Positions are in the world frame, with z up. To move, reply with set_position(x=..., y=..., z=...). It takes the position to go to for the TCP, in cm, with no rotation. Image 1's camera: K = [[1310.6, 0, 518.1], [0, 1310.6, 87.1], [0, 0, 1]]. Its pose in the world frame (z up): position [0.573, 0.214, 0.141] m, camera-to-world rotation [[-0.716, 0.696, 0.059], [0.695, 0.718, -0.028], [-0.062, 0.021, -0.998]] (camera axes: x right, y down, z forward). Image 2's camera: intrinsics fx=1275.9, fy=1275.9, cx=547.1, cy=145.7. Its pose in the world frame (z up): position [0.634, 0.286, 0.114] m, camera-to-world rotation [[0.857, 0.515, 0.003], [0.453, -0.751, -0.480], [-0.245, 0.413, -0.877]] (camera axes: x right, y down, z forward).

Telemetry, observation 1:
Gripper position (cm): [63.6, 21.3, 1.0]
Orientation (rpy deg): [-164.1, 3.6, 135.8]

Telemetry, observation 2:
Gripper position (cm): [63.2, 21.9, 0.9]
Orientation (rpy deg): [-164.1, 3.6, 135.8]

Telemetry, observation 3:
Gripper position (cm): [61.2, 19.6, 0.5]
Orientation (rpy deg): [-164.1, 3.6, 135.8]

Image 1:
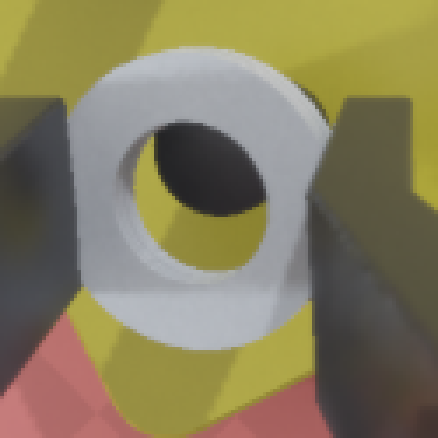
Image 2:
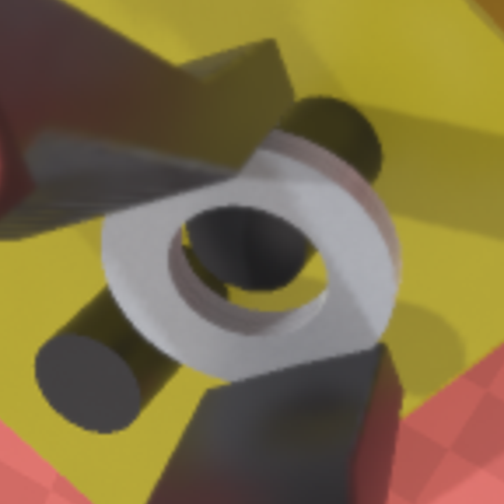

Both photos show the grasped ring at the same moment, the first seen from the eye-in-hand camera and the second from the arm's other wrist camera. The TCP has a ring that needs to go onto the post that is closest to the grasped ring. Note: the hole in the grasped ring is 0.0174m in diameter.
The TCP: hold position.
set_position(x=61.2, y=19.6, z=0.5)
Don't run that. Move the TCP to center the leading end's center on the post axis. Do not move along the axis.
set_position(x=60.9, y=19.3, z=0.5)
